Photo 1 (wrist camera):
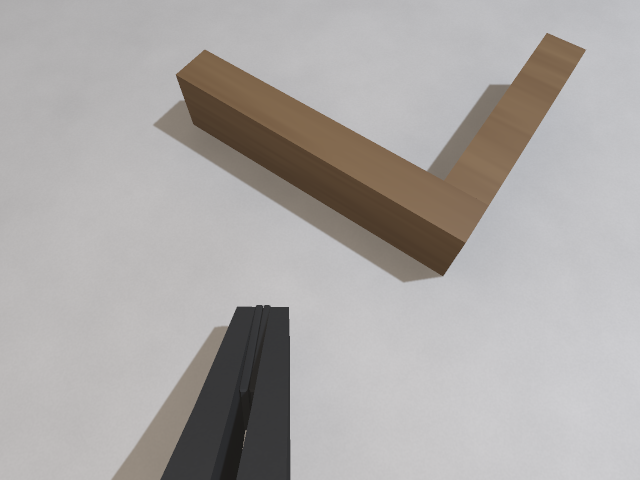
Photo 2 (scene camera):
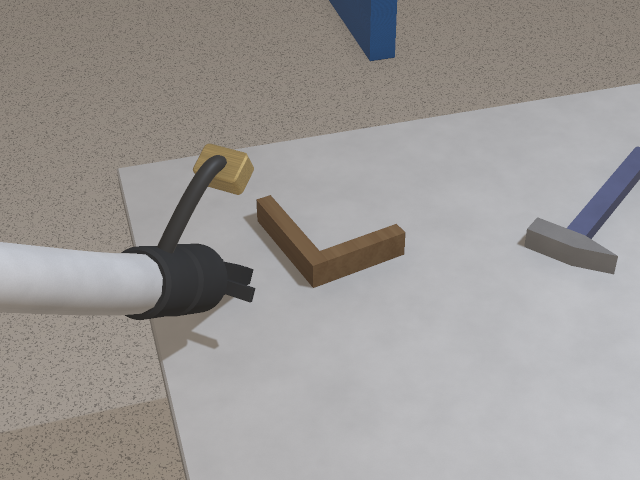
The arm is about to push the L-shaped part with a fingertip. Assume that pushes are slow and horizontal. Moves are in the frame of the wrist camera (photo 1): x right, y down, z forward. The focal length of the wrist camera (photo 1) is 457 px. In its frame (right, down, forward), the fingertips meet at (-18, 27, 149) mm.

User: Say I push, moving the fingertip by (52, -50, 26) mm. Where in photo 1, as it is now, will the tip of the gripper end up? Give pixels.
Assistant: (409, 178)

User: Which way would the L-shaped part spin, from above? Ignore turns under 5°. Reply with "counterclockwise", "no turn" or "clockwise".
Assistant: counterclockwise

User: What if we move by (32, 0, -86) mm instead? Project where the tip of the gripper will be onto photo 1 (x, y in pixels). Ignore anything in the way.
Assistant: (422, 435)

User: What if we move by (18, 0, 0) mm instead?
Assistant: (320, 322)
